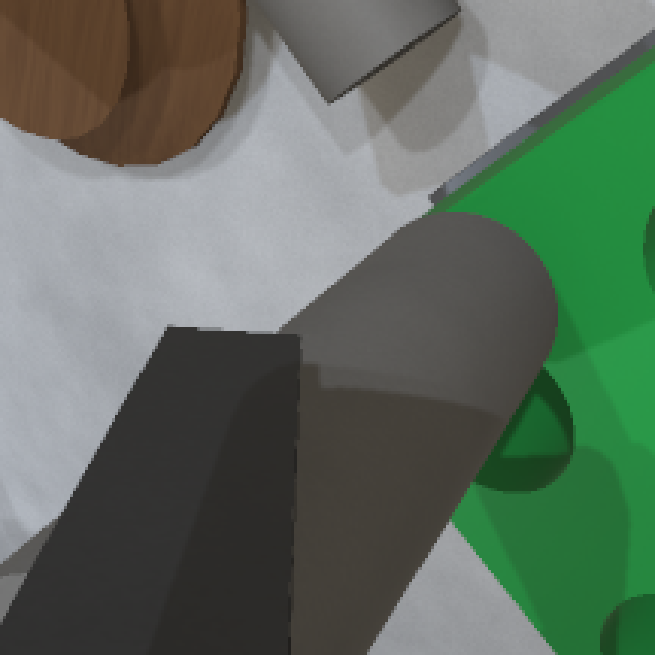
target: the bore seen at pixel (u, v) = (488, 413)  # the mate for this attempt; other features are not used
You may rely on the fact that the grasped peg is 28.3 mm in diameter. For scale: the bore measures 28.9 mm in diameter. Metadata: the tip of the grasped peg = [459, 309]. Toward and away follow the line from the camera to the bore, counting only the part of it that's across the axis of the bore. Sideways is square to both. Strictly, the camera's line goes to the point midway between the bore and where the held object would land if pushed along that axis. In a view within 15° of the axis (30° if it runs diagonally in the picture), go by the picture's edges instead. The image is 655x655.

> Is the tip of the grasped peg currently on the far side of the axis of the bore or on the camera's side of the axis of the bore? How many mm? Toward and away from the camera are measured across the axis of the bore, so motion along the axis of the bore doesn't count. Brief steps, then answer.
Tip at [459, 309], bore at [488, 413]
Gap along the axis ≈ 4.9 mm
Pushed straight in, it lands at [476, 293]
Its miss has a component of 77.0 px towards the camera
Scale that way ≈ 5.0 px/mm
Offset = 77.0 / 5.0 = 15.4 mm
Answer: Camera's side, 15.4 mm
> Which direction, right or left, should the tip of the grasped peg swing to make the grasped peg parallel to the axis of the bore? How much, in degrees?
Right, 3°
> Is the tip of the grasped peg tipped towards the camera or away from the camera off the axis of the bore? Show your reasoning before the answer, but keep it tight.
Tip at [459, 309]
50 mm back along its center line: [344, 443]
If it were straight, that would be at [250, 506]
The difference has a component of 91.0 px towards the camera
At about 5.51 px/mm, that's 91.0 / 5.51 = 16.5 mm
Its back end leans asin(16.5 / 50) = 19° that way, so its tip points away from the camera
Answer: Away
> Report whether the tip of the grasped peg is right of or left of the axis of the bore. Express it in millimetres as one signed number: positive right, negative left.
-13.6
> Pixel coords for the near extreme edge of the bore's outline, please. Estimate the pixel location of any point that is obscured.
[540, 363]
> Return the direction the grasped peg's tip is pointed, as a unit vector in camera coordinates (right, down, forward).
[0.29, -0.27, 0.92]
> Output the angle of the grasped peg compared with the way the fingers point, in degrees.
23°
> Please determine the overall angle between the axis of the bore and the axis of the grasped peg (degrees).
20°
